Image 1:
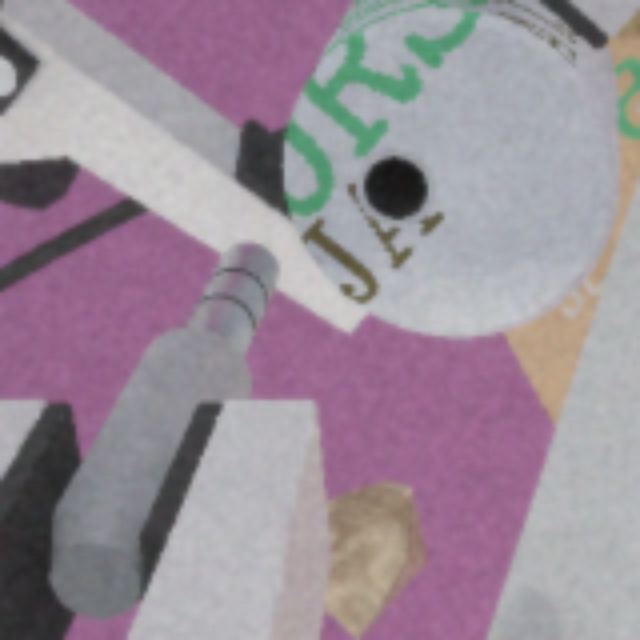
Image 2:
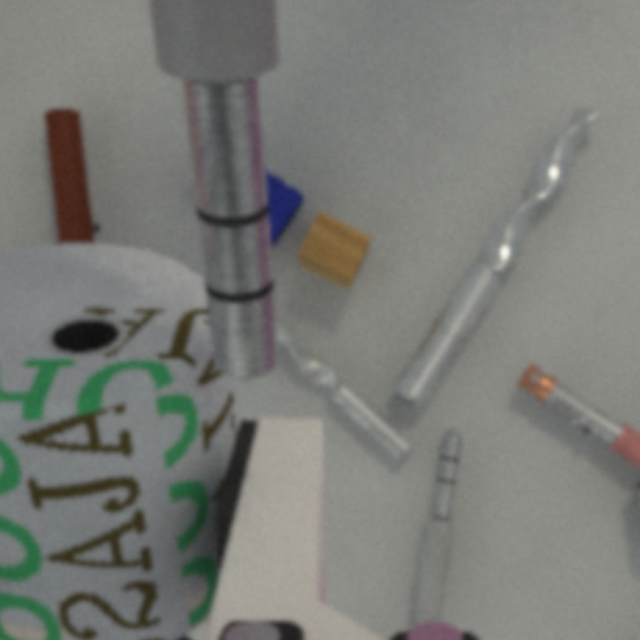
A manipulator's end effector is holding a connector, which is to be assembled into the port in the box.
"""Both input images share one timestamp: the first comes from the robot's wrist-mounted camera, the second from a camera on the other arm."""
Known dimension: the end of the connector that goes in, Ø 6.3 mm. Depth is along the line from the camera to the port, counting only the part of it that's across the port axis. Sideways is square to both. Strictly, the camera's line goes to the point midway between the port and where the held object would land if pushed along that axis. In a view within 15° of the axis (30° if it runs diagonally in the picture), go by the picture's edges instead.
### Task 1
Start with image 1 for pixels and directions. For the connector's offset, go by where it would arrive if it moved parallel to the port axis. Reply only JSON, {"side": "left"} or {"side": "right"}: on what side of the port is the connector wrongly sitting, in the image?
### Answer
{"side": "left"}
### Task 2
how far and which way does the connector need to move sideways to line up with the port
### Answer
10.7 mm right
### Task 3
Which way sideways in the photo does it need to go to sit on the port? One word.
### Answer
right
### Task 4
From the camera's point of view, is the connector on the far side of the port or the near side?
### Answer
The far side
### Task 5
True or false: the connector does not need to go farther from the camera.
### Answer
True
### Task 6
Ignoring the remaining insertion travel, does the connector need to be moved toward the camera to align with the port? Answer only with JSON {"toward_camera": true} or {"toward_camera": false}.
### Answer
{"toward_camera": true}
